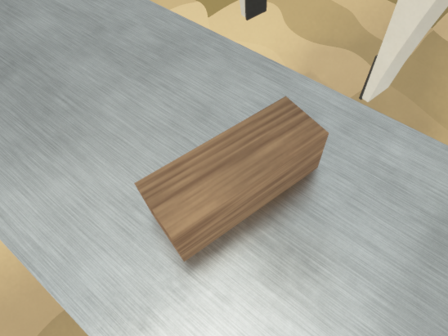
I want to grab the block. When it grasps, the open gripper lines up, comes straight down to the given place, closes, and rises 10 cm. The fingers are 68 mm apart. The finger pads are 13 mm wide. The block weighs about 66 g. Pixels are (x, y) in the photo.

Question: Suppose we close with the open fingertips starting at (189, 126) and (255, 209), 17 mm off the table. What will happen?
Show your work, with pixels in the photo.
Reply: Way in: clear.
The fingers overlap it by 16 mm from their tips.
Width at the pads: 34 mm
Once gripped, the pads press on it head-on.
Weight: about 66 g
Center of mass: (237, 174), 5 mm horizontally from the middle of where it's gripped
The pads can hold that.
Answer: It's held firmly, and lifts cleanly.
